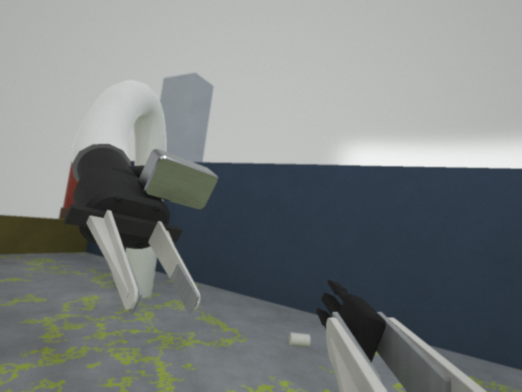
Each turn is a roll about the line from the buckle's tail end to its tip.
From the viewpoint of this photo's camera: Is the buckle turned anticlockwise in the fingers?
no
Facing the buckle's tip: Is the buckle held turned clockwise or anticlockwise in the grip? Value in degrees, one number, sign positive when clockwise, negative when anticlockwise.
-22
